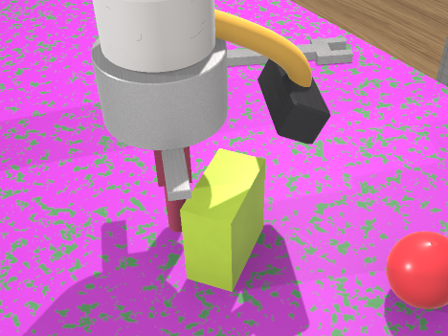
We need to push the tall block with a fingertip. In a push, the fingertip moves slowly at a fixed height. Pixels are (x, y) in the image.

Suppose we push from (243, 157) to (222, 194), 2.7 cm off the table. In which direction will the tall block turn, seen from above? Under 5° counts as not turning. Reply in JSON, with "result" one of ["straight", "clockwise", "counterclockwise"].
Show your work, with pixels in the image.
In the image, it goes mostly down.
The center of mass is at (225, 219).
The push's line passes left of the center of mass.
Pushing down, left of the center of mass, turns it counterclockwise.
Answer: {"result": "counterclockwise"}
